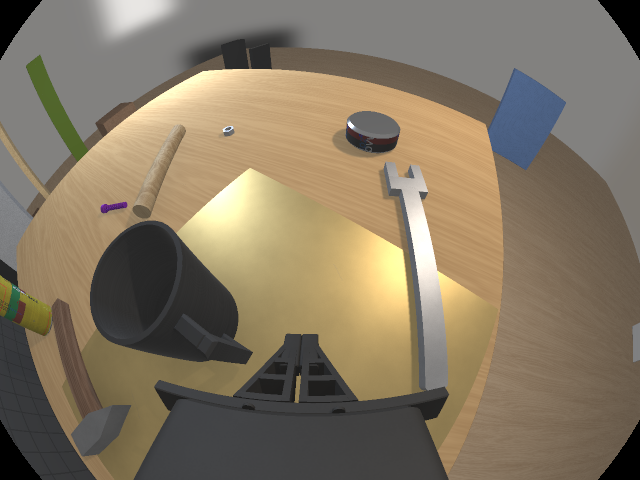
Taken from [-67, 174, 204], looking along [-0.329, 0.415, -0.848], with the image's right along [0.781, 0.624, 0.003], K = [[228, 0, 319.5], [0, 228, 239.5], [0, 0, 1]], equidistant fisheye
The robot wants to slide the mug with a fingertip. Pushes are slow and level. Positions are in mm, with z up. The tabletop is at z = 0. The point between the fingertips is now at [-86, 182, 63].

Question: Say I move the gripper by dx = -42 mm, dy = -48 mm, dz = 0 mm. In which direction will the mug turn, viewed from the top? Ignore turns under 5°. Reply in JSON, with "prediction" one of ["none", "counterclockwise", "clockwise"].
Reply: {"prediction": "clockwise"}

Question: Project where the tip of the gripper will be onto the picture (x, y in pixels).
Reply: [206, 347]

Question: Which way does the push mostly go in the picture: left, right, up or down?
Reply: left

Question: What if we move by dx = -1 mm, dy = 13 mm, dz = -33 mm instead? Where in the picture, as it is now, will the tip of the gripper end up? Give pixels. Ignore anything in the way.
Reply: [315, 330]

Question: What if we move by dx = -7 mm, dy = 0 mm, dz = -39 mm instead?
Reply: [298, 339]

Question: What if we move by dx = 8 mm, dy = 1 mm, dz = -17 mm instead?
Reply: [314, 348]

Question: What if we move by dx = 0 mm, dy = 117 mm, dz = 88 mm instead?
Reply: [434, 121]

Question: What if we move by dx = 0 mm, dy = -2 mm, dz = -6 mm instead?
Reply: [300, 342]

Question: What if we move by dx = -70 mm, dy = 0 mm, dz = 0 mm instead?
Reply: [227, 271]

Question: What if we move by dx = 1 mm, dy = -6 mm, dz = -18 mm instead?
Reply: [299, 349]
